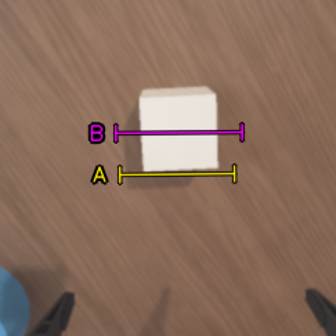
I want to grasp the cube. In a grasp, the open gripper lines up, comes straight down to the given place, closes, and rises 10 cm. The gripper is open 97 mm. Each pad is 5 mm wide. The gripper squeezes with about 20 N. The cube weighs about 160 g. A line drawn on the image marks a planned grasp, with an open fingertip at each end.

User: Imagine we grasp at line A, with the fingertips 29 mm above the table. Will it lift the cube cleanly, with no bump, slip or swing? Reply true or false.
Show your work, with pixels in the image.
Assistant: Open fingertips: (119, 174) and (234, 173)
Way in: clear.
Between the pads: nothing. They close 10 mm to the side of it.
Answer: false
